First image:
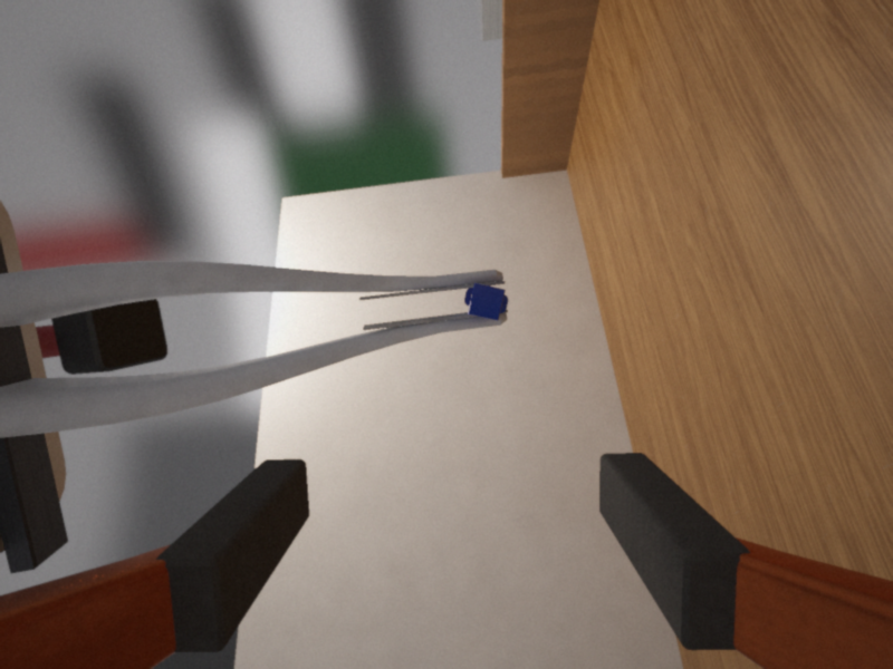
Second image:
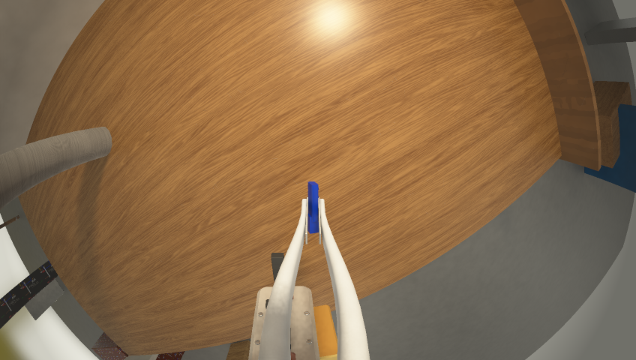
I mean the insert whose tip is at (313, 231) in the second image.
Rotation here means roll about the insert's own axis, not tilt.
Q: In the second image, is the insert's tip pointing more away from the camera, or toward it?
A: away
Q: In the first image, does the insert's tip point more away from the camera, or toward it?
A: toward
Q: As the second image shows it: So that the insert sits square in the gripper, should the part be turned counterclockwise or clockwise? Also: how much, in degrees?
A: clockwise, 19°
